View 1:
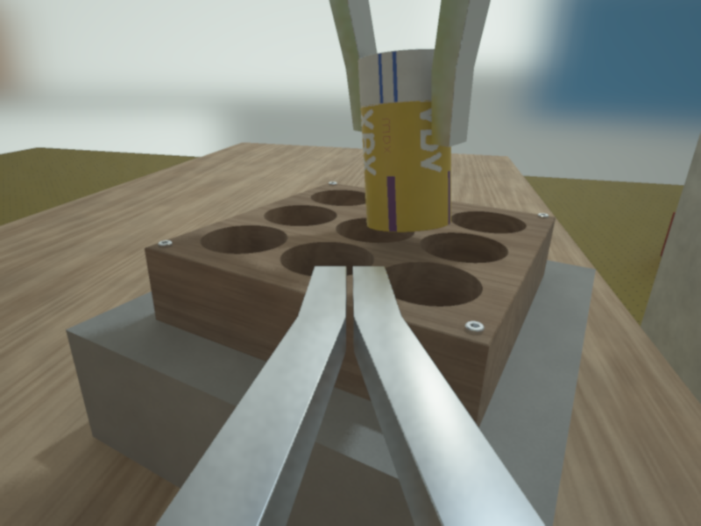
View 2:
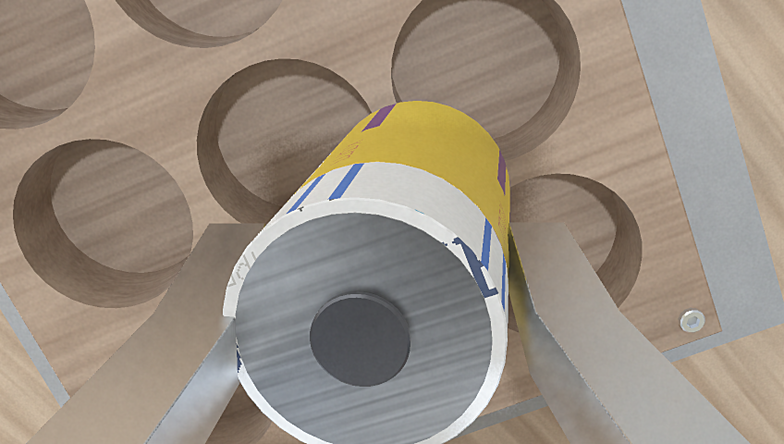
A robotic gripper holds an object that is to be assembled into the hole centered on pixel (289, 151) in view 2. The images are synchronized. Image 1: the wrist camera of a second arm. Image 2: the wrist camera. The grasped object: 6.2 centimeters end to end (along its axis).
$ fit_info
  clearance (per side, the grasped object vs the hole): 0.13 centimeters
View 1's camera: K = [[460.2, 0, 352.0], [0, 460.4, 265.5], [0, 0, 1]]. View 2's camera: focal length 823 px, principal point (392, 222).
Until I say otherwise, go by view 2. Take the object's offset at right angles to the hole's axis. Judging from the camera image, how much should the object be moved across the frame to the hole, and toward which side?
24.8 mm toward the left
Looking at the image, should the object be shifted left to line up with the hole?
Yes
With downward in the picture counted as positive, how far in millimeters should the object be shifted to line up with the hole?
-4.7 mm
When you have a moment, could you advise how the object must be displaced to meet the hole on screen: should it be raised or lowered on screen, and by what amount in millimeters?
Raised, 4.7 mm
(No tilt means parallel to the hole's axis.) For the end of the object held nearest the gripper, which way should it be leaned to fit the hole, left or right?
right
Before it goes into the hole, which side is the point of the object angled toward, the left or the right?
It's angled toward the right.
